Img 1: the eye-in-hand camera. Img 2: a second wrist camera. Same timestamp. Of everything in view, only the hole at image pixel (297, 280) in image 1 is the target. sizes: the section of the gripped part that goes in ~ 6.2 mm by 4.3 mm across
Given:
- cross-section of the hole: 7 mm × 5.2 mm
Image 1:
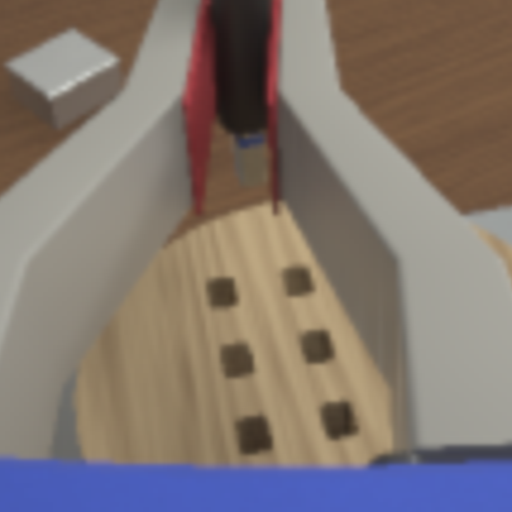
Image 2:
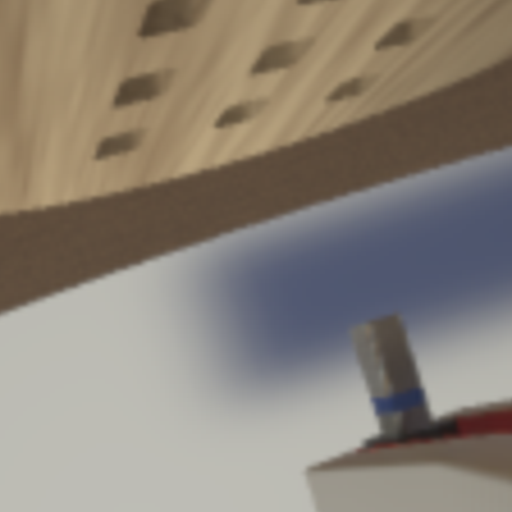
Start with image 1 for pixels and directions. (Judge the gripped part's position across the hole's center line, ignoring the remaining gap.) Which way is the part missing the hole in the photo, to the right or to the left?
It's missing it to the left.
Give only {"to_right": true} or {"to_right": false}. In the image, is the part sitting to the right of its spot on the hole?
{"to_right": false}
